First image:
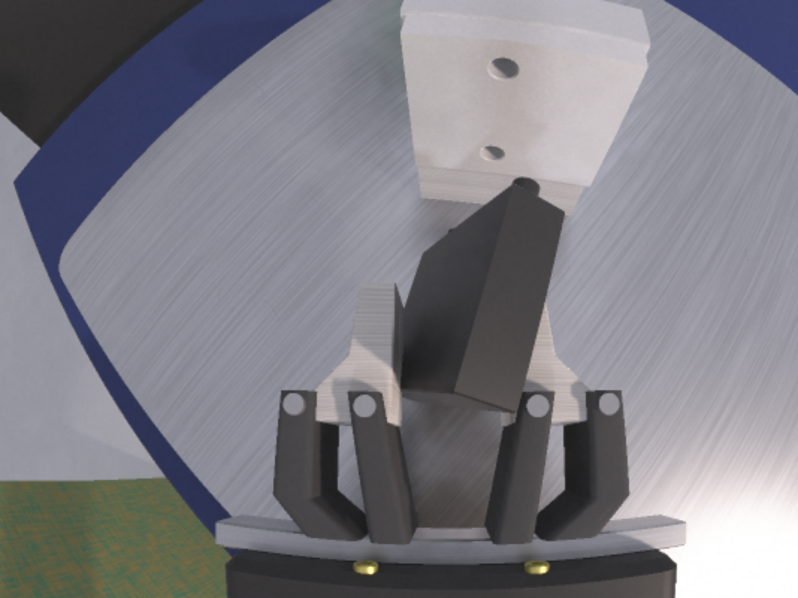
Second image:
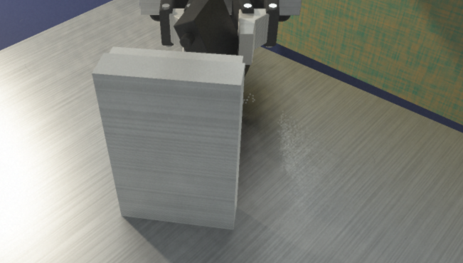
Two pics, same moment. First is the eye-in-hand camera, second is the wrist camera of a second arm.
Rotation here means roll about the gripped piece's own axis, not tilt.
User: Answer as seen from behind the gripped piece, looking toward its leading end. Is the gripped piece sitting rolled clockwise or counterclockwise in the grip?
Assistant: clockwise
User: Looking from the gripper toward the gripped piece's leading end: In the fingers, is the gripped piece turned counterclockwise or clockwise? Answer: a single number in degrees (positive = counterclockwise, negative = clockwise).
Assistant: -24
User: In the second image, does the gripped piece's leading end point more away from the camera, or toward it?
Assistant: toward
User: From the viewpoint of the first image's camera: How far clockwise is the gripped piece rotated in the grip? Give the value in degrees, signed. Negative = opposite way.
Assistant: 24
